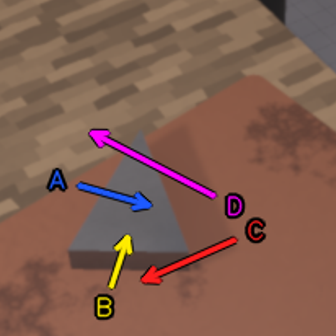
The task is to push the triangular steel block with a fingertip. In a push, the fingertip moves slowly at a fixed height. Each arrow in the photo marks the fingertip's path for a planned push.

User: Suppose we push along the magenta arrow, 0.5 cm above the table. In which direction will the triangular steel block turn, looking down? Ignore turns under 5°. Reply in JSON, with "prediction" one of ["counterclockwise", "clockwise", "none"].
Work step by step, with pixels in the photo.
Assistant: The push goes from (213, 195) to (92, 133).
In the photo, it goes mostly left.
The center of mass is at (133, 217). Projected to the push's height, it's at (134, 221).
The push's line passes above the center of mass.
Pushing left, above the center of mass, turns it counterclockwise.
Answer: {"prediction": "counterclockwise"}
